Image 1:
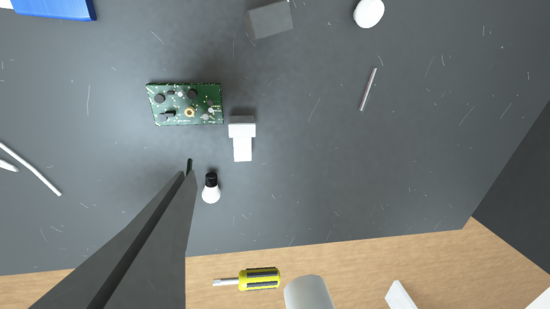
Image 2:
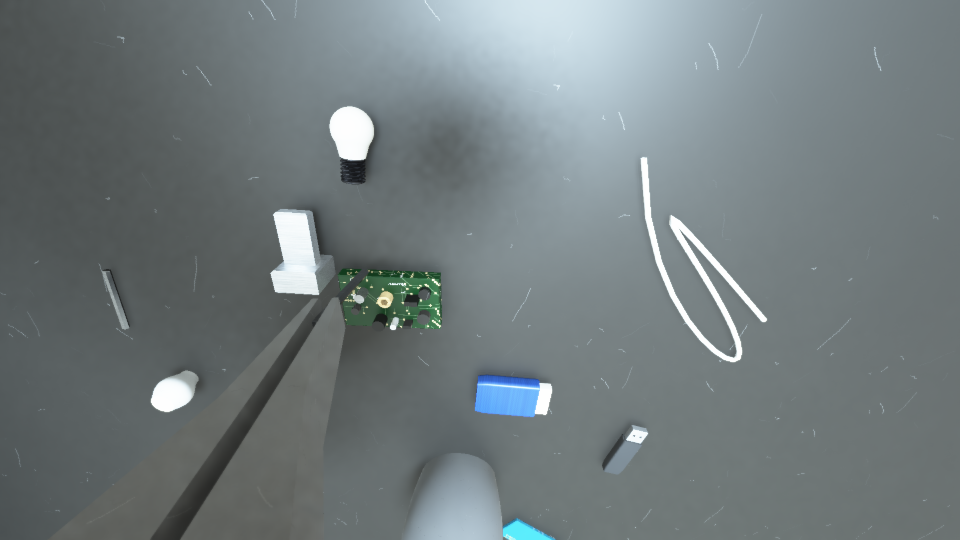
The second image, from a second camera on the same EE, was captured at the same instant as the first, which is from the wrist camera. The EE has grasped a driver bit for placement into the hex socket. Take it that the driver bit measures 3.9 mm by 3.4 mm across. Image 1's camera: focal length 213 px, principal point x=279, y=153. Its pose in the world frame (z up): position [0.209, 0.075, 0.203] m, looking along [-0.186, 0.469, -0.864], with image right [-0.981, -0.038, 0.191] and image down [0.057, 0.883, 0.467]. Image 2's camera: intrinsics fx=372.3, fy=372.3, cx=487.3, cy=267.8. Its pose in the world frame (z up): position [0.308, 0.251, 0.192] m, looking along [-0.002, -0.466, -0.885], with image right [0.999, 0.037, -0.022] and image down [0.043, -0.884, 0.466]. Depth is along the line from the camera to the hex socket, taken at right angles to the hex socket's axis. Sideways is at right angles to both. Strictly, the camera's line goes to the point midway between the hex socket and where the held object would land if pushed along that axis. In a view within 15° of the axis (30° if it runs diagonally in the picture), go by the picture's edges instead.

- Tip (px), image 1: x=189, y=160
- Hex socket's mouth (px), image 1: x=189, y=112
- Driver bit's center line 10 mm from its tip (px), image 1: x=189, y=166
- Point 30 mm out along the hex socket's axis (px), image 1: x=182, y=125
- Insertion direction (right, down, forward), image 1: [-0.19, -0.47, 0.86]
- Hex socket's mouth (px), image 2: x=384, y=302
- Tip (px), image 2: x=365, y=271
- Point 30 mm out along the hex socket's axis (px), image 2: x=368, y=335
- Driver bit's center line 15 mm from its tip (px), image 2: x=350, y=287
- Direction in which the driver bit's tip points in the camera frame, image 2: [0.14, -0.46, 0.88]
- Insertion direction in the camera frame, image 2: [0.02, -0.47, 0.88]
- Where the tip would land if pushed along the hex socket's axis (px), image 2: x=379, y=250
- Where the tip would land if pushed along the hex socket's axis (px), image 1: x=194, y=147
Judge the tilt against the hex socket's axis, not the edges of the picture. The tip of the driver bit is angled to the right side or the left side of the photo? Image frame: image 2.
It is angled to the right side.
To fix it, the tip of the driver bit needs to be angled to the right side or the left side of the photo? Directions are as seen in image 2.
It needs to be angled to the left side.
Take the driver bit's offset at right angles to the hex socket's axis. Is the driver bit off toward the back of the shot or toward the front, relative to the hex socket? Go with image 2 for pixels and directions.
Toward the front
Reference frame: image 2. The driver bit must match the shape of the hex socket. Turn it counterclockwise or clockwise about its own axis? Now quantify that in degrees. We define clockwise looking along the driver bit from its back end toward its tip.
Can't tell exactly from this view: probably between 15.0° clockwise and 26.0° counterclockwise. I'd look again from closer, or from another side.
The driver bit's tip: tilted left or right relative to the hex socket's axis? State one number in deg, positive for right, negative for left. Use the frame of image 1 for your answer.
-6.1
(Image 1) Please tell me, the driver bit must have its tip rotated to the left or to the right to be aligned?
To the right.
